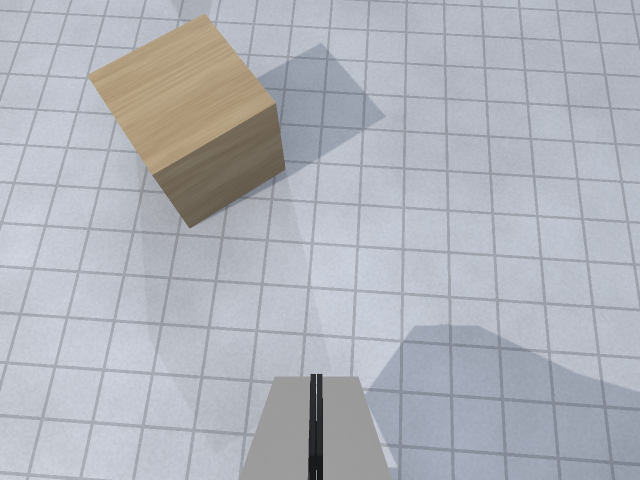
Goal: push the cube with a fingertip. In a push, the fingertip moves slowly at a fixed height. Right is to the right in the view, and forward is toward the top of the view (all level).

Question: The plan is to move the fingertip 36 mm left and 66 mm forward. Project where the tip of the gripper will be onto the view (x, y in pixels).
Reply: (171, 119)

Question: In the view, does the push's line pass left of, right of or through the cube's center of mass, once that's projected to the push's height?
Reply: Left of it

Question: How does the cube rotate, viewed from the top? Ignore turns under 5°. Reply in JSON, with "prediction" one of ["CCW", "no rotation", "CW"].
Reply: {"prediction": "CW"}

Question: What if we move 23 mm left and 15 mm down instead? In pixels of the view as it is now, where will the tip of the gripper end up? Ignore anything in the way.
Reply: (214, 405)

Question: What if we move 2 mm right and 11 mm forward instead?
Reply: (326, 346)

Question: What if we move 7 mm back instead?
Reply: (316, 442)

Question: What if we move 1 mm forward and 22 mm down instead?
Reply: (317, 400)
